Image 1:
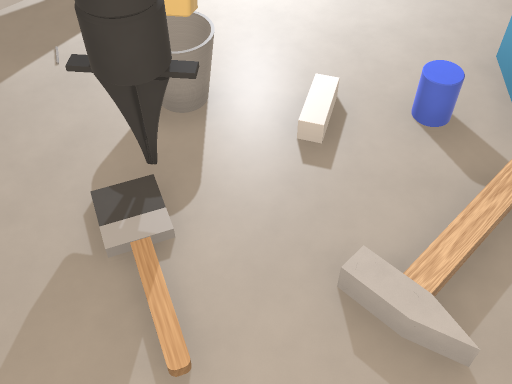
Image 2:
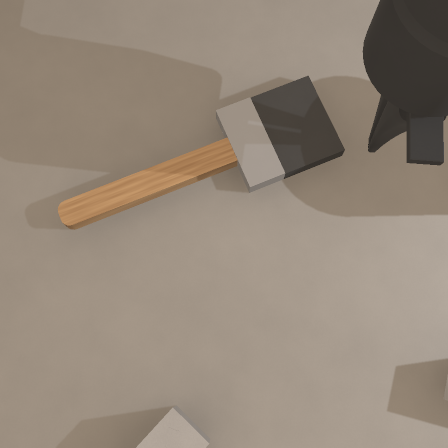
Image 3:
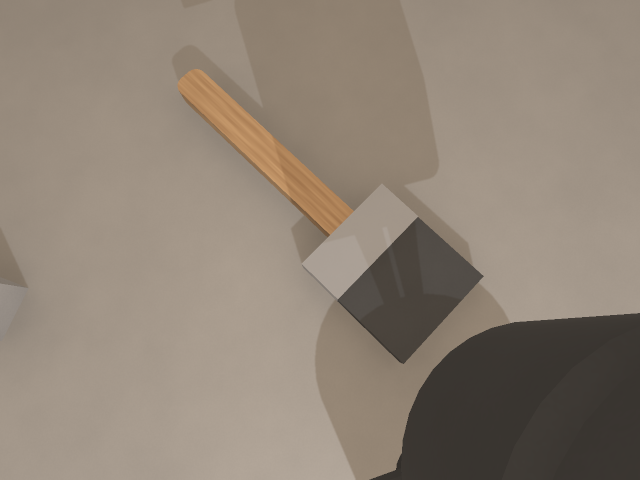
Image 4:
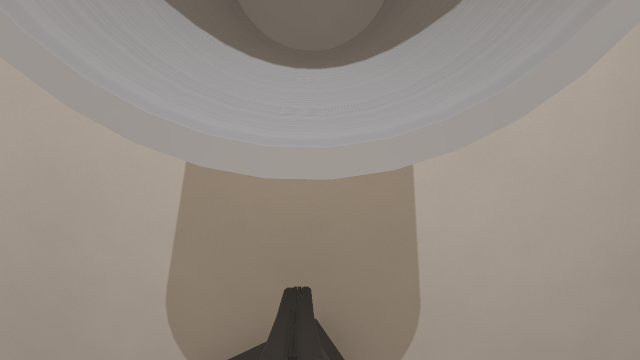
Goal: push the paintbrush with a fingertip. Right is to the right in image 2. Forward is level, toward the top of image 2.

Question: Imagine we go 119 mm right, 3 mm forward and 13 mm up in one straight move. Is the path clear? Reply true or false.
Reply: false
